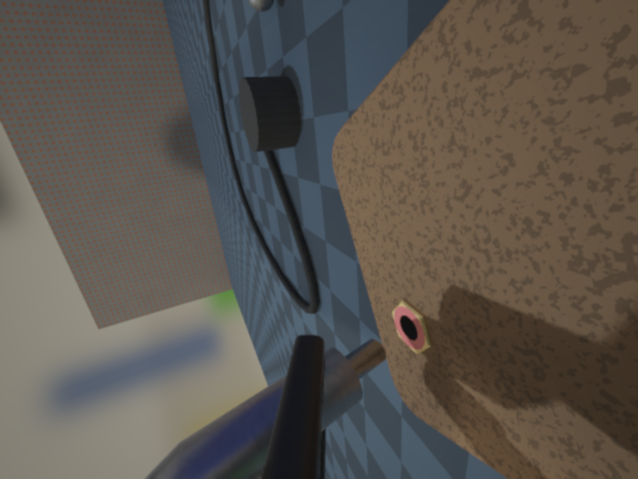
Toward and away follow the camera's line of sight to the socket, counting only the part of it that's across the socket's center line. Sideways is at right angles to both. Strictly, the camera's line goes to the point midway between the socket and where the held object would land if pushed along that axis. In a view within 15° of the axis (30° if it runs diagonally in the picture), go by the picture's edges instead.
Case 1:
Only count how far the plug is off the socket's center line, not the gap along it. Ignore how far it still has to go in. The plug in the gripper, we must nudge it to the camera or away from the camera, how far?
To the camera, 3 mm.

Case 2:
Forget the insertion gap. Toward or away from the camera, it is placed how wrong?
Too far away from the camera

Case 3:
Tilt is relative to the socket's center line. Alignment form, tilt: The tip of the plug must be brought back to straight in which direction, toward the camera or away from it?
The tip must be brought back 5° toward the camera.

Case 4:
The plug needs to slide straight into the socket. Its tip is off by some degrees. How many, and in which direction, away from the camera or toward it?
5 degrees, away from the camera.

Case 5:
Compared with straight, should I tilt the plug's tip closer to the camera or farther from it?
Closer to the camera.

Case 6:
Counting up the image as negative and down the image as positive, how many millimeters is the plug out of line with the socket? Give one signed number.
+1 mm

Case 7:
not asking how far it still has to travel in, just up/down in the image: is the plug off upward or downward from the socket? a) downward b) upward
a

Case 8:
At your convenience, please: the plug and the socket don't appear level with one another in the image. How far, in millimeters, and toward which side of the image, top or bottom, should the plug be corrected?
Toward the top, 1 mm

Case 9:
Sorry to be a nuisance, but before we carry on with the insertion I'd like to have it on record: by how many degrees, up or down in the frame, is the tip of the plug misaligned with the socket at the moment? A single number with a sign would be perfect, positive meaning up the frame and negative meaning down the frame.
+8°

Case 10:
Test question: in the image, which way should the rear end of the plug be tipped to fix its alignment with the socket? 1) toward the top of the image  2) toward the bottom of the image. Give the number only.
1
